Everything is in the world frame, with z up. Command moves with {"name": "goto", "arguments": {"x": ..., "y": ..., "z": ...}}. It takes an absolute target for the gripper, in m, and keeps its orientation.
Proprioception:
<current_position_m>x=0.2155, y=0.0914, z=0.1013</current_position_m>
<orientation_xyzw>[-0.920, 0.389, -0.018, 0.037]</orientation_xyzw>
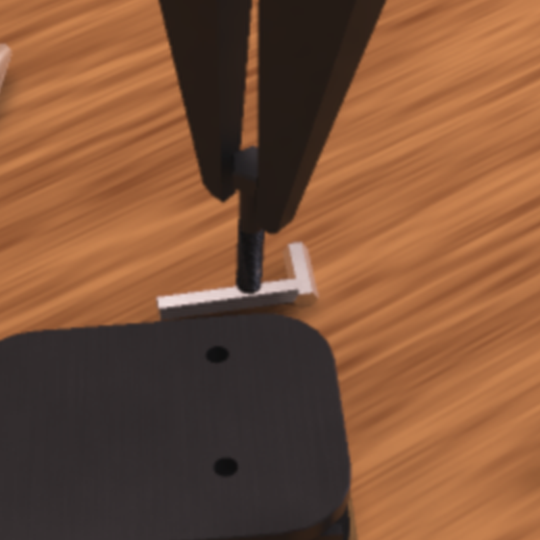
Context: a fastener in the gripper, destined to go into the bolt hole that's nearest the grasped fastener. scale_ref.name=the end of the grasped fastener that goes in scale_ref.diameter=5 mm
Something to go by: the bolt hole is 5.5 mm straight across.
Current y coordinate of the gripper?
0.0914
